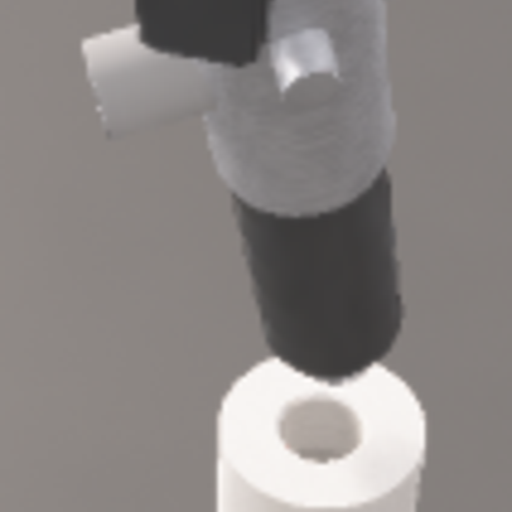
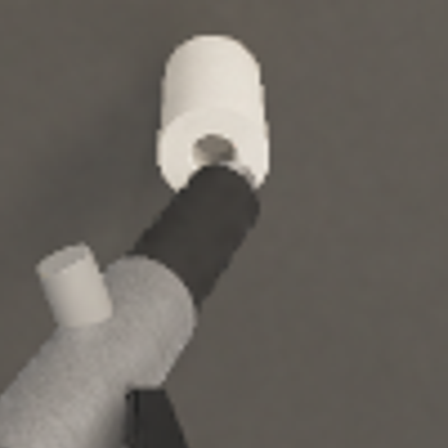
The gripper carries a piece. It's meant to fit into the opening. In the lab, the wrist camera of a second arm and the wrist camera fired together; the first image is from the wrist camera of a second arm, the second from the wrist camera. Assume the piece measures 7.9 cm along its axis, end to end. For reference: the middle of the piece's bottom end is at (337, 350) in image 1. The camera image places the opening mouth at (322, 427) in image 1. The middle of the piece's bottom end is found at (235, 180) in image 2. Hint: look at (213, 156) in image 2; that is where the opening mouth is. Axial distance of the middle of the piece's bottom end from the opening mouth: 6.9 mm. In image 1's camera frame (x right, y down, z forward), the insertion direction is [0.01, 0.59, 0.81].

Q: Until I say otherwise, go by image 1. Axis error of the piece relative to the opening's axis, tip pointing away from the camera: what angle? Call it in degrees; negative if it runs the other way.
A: 19
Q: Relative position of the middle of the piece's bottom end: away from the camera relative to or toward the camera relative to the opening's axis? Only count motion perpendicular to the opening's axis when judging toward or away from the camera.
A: away
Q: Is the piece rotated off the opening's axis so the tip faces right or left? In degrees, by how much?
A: right, 6°
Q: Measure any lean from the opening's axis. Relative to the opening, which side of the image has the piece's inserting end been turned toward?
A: Right
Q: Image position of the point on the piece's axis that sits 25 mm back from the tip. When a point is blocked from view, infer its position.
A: (317, 226)
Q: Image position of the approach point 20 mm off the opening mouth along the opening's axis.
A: (334, 279)
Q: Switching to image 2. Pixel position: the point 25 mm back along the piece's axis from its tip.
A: (185, 250)
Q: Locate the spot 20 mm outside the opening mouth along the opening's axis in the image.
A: (214, 220)
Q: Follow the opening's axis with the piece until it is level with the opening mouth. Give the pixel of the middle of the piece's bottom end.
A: (234, 159)
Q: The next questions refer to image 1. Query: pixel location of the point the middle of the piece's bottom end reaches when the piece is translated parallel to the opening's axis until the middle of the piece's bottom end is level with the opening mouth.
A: (333, 398)
